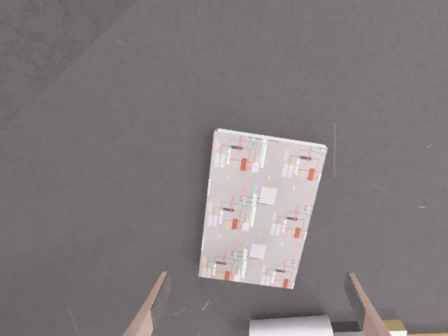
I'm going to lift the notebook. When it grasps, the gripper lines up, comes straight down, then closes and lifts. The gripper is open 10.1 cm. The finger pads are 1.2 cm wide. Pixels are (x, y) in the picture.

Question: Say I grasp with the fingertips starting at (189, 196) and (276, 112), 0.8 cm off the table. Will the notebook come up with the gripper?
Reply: No.
